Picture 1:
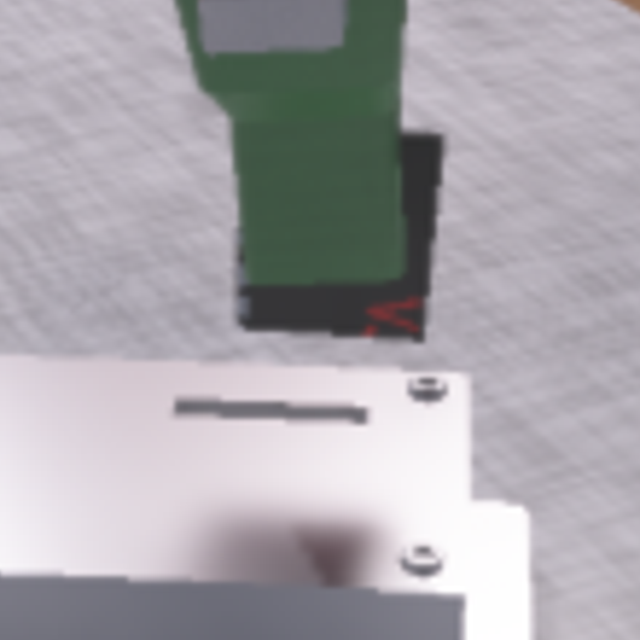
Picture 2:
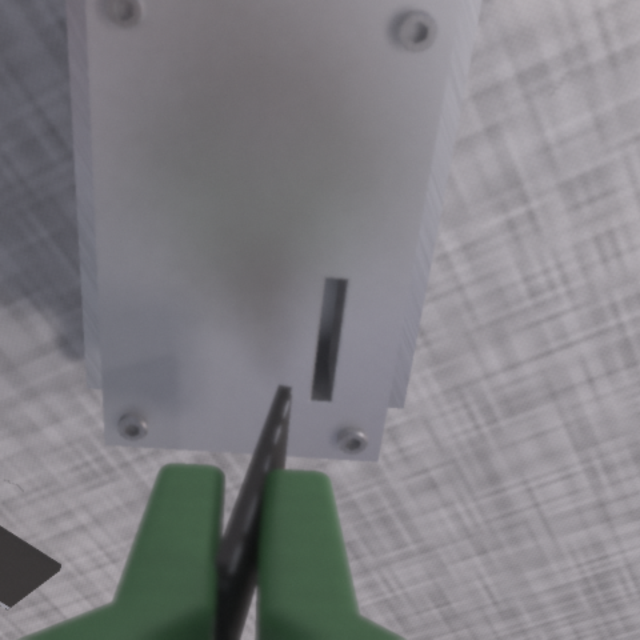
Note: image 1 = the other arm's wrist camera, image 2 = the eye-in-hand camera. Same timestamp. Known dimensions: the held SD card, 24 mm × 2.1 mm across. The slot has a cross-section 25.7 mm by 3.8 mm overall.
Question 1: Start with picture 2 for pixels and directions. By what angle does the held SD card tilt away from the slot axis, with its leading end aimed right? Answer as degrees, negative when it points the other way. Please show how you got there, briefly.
Leading end at x=280, y=444
30 mm back along its center line: x=224, y=614
If it were straight, that would be at x=279, y=617
The difference has a component of 54.8 px left
At about 8.16 px/mm, that's 54.8 / 8.16 = 6.7 mm
Its rear end leans asin(6.7 / 30) = 13° that way, so its leading end points right
=> 13
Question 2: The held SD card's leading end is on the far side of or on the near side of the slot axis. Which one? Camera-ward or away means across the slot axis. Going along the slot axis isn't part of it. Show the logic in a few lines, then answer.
Picture 2: leading end at x=280, y=444, slot at x=328, y=343
Picture 1: leading end at x=329, y=331, slot at x=272, y=410
Let g be the gap along the axis, d the offset away from picture 2's camera, and s the offset to the right in picture 2
s ≈ -8.4 mm
In picture 2 it looks 15.0 mm out along the axis: 0.58 g + 0.81 d + 0.04 s = 15.0
In picture 1 it looks 10.2 mm out along the axis: 0.85 g + 0.03 d + 0.52 s = 10.2
Solving: g = 16.9 mm, d = 6.8 mm
=> Far side
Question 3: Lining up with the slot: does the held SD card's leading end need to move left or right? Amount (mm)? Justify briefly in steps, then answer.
Leading end at x=280, y=444, slot at x=328, y=343
Gap along the axis ≈ 16.9 mm
Pushed straight in, it lands at x=281, y=377
Its miss has a component of 48.4 px left
Scale that way ≈ 5.74 px/mm
Offset = 48.4 / 5.74 = 8.4 mm
=> Right, 8.4 mm
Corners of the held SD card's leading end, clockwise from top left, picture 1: x=236, y=319, x=424, y=332, x=424, y=343, x=234, y=330
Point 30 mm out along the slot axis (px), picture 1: x=274, y=210
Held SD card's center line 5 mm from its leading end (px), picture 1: x=331, y=301
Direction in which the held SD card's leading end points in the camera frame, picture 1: [-0.05, 0.63, 0.77]
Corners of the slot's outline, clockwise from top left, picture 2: x=325, y=278, x=348, y=280, x=331, y=403, x=310, y=401
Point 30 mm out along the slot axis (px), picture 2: x=339, y=471
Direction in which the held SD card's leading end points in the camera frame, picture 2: [0.23, -0.47, 0.85]
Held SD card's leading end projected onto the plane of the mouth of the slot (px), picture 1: x=326, y=443
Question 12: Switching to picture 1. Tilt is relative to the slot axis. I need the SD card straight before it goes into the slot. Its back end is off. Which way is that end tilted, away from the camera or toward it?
Toward the camera.
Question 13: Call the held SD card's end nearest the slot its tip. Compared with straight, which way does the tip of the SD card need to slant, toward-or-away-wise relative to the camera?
Toward the camera
